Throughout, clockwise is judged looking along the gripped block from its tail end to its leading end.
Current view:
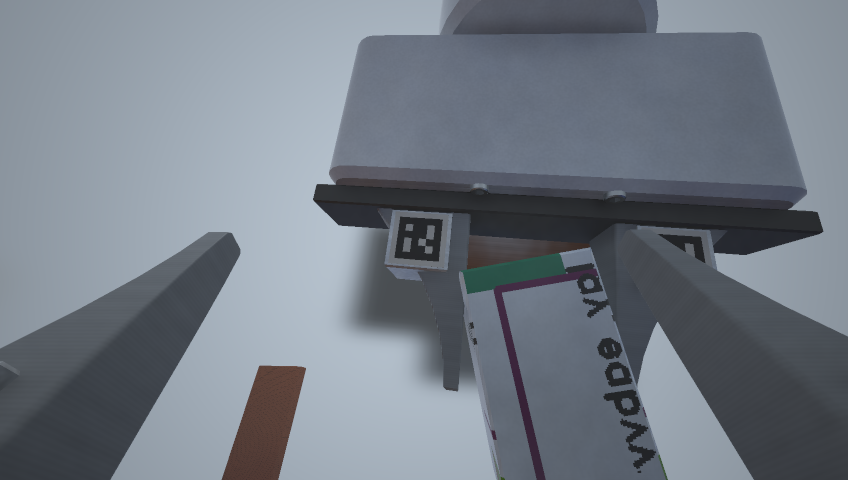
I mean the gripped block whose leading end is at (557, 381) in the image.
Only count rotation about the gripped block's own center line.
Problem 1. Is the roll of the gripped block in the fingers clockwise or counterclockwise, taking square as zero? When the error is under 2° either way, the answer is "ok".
clockwise
